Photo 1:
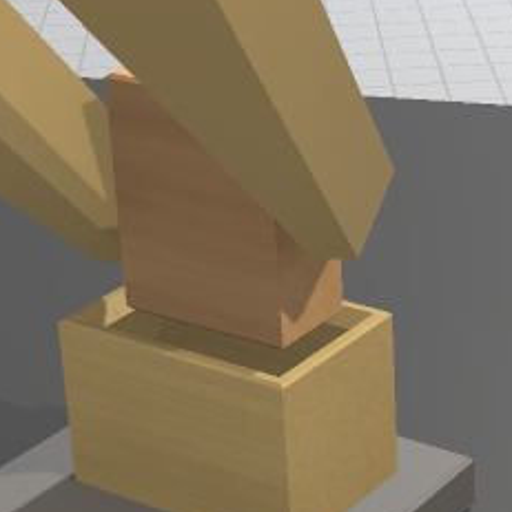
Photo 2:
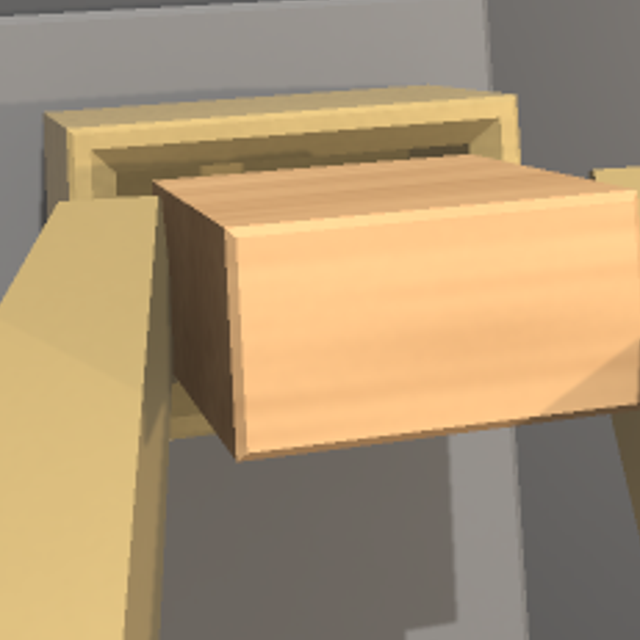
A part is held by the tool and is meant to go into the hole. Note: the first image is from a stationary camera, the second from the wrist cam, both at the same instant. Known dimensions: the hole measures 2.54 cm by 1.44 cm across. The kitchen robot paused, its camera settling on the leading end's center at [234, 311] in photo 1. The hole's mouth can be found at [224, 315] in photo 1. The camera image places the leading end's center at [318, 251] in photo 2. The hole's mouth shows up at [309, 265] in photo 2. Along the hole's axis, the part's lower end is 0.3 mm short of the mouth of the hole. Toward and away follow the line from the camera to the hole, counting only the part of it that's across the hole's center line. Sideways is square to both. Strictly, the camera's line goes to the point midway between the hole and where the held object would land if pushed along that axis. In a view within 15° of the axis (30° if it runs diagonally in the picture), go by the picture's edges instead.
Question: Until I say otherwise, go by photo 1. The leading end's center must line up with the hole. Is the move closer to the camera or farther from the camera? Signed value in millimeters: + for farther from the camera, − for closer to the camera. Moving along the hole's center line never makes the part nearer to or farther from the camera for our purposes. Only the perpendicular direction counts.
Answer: -0.3
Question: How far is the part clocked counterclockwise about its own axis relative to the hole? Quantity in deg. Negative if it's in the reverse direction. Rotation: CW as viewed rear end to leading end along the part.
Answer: 0.0
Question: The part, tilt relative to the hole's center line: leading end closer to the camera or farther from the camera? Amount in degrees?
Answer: 0.7° closer
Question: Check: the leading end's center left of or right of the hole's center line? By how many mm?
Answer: 1.1 mm right
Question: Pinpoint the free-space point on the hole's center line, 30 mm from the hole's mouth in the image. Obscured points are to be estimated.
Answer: [206, 67]
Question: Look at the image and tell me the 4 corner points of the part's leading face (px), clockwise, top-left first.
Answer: [132, 308], [190, 276], [337, 314], [282, 349]
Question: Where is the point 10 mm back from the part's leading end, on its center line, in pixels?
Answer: [228, 231]
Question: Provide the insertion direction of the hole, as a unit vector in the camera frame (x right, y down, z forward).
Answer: [0.02, 0.92, 0.39]
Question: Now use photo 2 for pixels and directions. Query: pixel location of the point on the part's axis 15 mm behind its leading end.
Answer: [376, 283]
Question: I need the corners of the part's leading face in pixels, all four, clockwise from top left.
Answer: [158, 186], [462, 161], [472, 312], [166, 346]
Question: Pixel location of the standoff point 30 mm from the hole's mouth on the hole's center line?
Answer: [447, 350]
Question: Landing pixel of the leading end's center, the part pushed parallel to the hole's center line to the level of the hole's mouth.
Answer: [317, 250]
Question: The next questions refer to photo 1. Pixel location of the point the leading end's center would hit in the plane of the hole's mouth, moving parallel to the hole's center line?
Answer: [234, 313]
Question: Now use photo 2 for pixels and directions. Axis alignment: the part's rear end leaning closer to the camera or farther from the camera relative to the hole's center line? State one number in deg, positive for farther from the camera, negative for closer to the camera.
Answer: -0.6
